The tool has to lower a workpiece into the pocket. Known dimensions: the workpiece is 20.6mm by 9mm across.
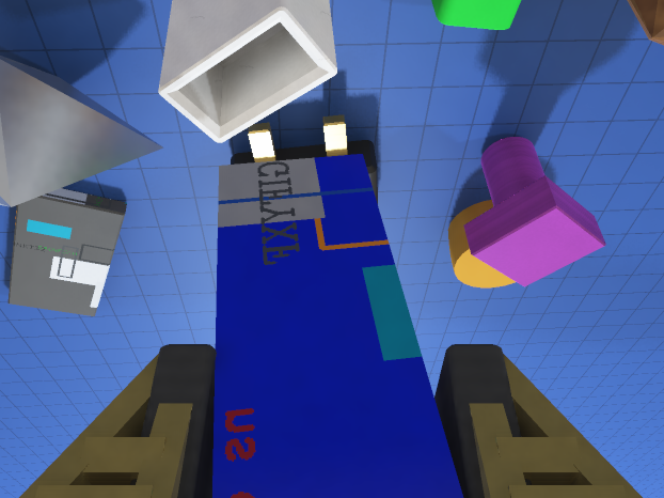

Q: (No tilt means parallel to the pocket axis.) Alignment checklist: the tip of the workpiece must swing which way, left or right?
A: right
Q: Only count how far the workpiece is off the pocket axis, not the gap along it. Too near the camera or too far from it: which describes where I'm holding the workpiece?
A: Too near the camera.
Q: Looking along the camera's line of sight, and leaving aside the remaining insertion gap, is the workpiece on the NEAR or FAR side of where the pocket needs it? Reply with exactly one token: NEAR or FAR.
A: NEAR
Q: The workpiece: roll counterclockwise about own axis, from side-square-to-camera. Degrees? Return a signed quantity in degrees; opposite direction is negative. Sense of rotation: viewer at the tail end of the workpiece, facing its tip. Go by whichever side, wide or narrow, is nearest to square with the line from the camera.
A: -3
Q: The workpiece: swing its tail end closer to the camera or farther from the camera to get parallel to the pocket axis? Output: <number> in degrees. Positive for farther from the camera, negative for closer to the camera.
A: 12
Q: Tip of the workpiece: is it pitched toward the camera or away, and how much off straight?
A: Away, 12°
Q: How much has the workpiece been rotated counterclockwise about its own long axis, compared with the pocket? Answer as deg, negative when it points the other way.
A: -34
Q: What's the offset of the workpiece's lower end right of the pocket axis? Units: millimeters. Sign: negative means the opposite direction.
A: 7
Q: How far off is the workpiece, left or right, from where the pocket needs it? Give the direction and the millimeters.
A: 7 mm right
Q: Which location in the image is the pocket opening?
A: (247, 83)
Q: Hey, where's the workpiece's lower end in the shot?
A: (293, 183)
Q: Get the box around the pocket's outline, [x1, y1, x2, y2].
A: [177, 26, 319, 131]
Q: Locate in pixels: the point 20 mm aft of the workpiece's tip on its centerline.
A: (305, 277)
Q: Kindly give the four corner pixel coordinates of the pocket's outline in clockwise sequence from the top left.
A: (177, 94), (279, 26), (319, 71), (219, 131)
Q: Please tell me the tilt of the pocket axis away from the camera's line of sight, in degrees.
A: 39
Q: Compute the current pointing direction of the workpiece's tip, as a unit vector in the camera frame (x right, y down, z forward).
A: [-0.12, -0.65, 0.75]
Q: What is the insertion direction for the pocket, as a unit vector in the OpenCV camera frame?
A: [-0.07, -0.80, 0.60]
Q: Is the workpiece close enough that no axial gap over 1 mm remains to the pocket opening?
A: No
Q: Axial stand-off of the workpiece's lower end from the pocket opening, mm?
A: 24 mm
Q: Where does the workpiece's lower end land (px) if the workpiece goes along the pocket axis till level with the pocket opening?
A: (288, 80)
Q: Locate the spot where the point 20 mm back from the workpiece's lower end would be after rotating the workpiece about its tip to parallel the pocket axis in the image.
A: (297, 298)
